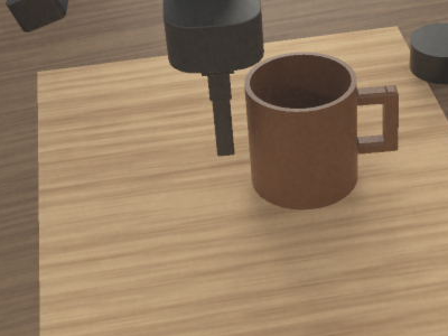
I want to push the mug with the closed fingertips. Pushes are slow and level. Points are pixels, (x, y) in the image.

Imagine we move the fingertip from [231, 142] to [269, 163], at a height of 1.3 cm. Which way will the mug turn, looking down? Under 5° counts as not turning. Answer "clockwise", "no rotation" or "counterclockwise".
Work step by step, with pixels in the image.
In the image, it goes mostly right.
The center of mass is at [311, 136]. Projected to the push's height, it's at [312, 161].
The push's line passes below the center of mass.
Pushing right, below the center of mass, turns it counterclockwise.
Answer: counterclockwise
